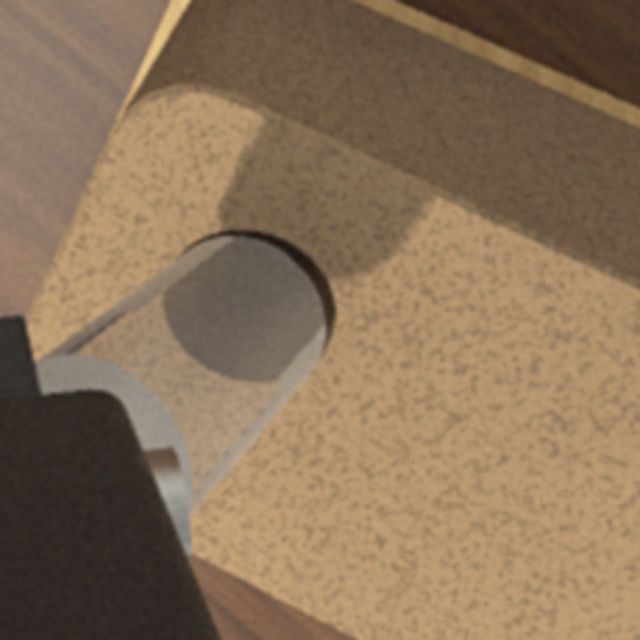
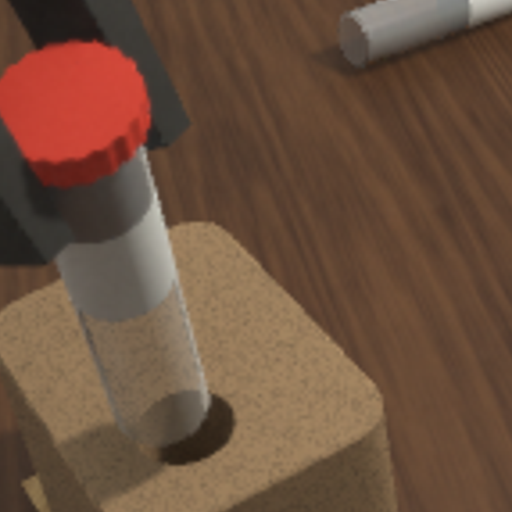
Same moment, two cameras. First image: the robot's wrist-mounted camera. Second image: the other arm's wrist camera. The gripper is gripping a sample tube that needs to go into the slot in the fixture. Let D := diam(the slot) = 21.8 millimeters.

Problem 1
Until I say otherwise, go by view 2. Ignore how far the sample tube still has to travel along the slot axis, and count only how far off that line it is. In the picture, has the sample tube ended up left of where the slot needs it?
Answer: Yes
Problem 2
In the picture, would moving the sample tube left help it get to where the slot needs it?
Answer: No
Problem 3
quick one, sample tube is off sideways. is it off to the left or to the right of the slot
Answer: to the left
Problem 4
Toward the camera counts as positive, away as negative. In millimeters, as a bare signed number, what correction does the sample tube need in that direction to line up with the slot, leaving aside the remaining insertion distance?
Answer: -2.1
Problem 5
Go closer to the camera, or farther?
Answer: Farther.
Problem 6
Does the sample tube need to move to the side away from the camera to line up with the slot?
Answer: Yes
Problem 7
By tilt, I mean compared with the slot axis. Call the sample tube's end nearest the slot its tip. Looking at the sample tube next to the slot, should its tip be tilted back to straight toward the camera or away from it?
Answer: Its tip should be tilted back toward the camera.
